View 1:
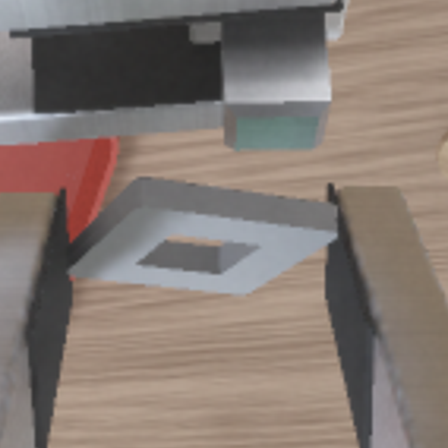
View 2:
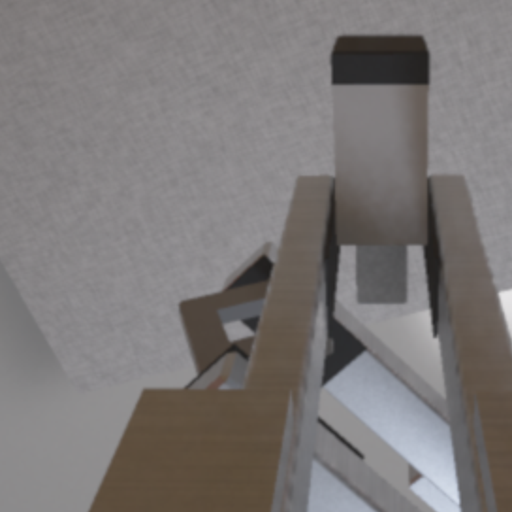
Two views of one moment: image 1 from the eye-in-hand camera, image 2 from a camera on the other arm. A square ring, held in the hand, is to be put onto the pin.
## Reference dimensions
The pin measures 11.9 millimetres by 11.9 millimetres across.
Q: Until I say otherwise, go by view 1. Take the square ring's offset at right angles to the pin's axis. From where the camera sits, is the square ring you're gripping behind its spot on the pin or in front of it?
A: Behind
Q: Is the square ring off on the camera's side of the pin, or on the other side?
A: the other side
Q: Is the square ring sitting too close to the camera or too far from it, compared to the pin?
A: Too far
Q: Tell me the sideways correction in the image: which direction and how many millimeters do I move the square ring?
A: Right, 10.6 mm
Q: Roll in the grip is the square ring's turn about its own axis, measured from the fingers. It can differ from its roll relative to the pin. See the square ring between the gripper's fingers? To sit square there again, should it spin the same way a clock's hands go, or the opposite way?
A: It should spin the opposite way to a clock's hands, by 25°.
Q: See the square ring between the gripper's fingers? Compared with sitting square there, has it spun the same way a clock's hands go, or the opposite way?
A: It has spun the same way as a clock's hands, by 25°.
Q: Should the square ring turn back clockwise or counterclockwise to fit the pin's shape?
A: counterclockwise
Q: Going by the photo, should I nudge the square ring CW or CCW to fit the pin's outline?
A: Nudge it 25° CCW.
